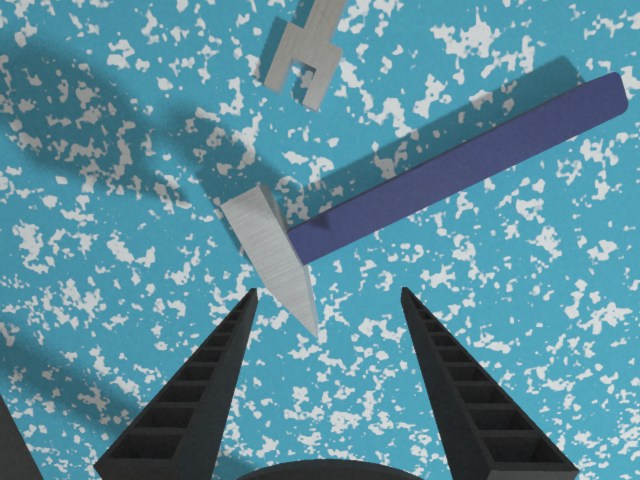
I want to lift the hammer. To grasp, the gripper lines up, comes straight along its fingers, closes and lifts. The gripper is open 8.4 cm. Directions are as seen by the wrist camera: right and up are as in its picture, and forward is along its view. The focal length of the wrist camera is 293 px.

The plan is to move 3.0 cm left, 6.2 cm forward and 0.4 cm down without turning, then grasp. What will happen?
It swings in the fingers, since they grip too far from its center of mass.

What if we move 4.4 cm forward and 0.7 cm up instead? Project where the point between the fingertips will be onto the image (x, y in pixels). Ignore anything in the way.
(327, 274)

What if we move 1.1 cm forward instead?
(328, 291)

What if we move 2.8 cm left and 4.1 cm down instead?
(281, 364)

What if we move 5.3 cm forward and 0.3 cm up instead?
(326, 277)
